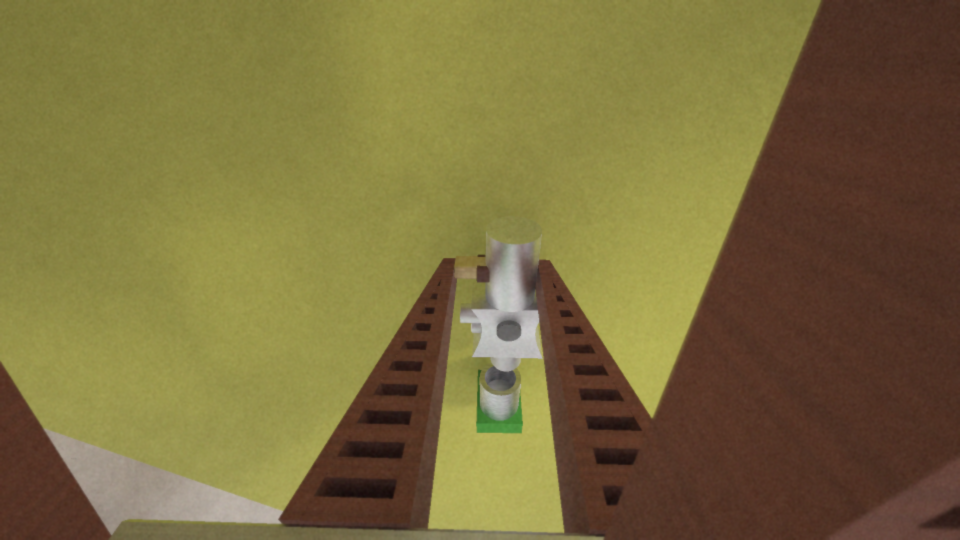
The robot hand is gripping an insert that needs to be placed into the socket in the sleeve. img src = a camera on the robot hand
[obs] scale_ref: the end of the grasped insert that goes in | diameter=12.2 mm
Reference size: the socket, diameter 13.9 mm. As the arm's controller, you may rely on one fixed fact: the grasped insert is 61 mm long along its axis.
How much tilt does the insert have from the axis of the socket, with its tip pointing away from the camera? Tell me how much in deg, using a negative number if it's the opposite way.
0
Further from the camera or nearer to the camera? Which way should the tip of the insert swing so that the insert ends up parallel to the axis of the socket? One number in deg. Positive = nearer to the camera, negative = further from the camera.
0
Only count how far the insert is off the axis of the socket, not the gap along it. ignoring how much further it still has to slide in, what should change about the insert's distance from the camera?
make it farther
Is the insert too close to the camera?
Yes.
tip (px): (505, 360)
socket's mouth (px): (500, 377)
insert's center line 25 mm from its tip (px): (508, 315)
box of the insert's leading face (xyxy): [492, 349, 518, 371]
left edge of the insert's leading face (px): (492, 359)
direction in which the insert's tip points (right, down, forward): [0.00, 0.80, 0.60]
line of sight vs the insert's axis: 39 degrees
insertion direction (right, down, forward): [0.00, 0.80, 0.60]
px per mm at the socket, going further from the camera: 1.9
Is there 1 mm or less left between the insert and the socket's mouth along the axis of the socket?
no
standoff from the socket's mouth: 17.7 mm
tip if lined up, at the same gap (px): (501, 351)
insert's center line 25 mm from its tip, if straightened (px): (508, 315)
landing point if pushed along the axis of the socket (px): (503, 386)
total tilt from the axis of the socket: 0 degrees
